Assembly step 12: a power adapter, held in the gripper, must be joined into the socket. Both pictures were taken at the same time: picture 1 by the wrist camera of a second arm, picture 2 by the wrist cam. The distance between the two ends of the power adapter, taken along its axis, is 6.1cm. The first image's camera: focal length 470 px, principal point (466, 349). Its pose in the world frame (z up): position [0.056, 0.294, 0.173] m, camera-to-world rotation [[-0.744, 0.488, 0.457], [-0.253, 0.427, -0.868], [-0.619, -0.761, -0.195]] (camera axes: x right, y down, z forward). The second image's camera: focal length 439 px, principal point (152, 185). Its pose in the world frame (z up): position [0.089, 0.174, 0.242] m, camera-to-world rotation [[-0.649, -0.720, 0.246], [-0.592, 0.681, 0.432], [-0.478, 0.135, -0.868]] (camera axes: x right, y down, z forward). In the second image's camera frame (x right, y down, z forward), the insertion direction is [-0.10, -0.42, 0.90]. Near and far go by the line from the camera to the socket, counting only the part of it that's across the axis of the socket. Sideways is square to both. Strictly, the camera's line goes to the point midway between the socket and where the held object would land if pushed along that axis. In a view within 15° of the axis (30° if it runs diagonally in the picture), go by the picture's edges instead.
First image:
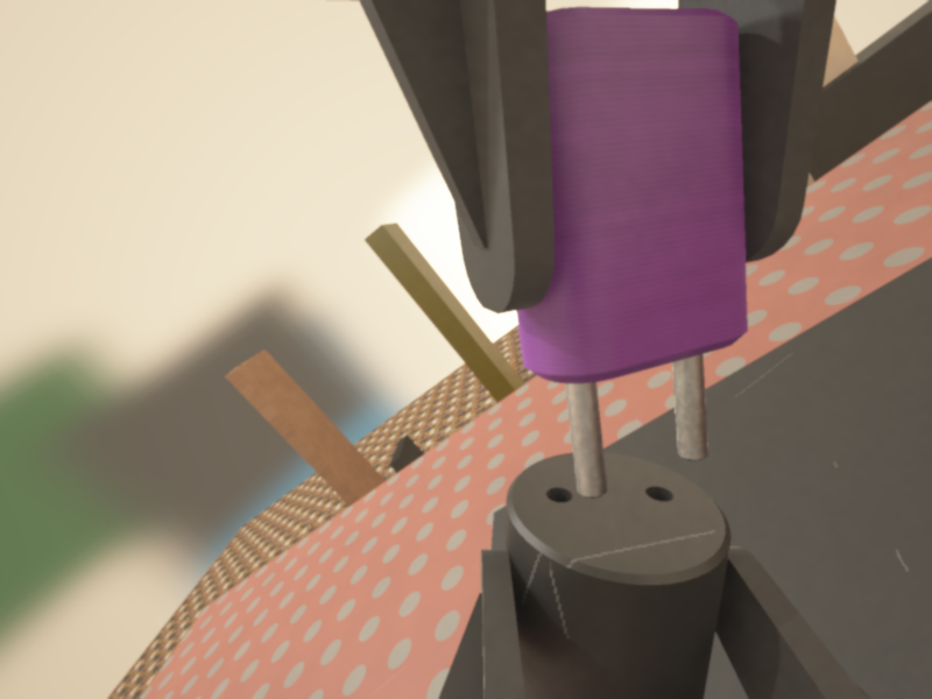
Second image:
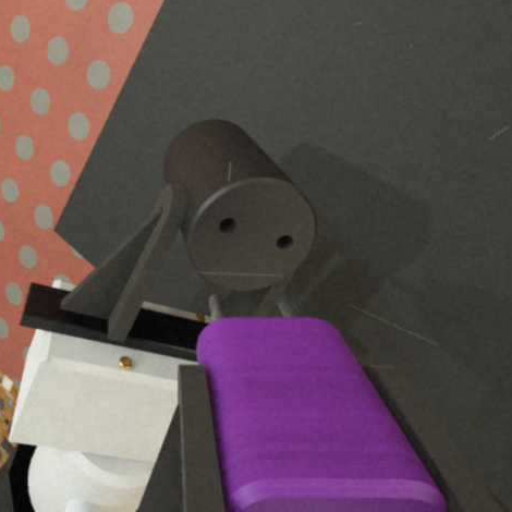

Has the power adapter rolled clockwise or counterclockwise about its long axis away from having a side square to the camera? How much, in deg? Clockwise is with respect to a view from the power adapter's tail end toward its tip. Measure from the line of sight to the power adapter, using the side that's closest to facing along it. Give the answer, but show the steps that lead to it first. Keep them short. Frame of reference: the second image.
Across its tip, its midline runs from (208, 300) to (292, 300)
Square to the camera, that would run from (210, 313) to (290, 286)
So it's rolled about 22° clockwise
Answer: Clockwise, 22°
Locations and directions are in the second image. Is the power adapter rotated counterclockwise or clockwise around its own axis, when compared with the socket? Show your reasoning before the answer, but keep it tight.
Across its tip, its midline runs from (208, 300) to (292, 300)
Matched to the socket, that would run from (211, 287) to (288, 312)
So it's rolled about 20° counterclockwise
Answer: Counterclockwise
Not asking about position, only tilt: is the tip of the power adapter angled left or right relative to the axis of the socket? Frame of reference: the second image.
Right
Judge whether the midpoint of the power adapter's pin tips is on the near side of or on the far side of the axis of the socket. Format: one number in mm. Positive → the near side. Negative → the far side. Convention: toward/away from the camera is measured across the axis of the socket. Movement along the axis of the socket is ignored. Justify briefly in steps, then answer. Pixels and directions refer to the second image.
The second image: tip at (250, 300), socket at (256, 234)
The first image: tip at (645, 473), socket at (609, 494)
Let g be the gap along the axis, d the offset away from the second image's camera, and s the offset to the right in the second image
s ≈ -10.3 mm
In the second image it looks 14.7 mm out along the axis: 0.59 g + 0.8 d + 0.05 s = 14.7
In the first image it looks 3.9 mm out along the axis: 0.85 g - 0.2 d + 0.49 s = 3.9
Solving: g = 12.8 mm, d = 9.6 mm
Answer: -9.6
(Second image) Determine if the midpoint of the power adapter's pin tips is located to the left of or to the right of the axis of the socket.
Left
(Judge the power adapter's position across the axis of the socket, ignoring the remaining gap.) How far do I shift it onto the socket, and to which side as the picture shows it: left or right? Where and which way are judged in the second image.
10.3 mm to the right
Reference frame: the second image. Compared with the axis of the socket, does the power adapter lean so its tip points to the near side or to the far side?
Far side
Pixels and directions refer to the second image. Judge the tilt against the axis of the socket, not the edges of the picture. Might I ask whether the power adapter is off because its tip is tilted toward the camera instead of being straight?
No
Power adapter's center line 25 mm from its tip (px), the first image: (631, 313)
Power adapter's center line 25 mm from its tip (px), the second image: (273, 362)
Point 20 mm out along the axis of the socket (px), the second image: (281, 275)
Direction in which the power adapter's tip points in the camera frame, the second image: [0.01, -0.31, 0.95]
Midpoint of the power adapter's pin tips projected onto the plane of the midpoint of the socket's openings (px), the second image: (237, 272)
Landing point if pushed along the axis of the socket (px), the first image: (637, 544)
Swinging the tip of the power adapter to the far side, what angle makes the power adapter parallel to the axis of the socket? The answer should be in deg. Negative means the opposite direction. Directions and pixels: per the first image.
1
